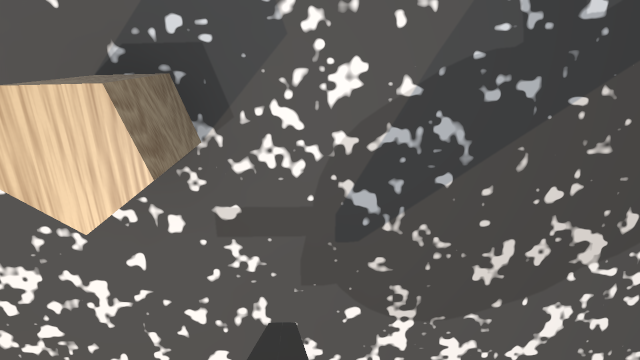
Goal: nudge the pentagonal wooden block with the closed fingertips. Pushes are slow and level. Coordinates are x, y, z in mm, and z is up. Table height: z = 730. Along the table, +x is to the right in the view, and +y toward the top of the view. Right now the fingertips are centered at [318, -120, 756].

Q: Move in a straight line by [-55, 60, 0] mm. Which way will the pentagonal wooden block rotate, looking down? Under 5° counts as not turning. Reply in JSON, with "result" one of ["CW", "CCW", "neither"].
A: {"result": "CW"}
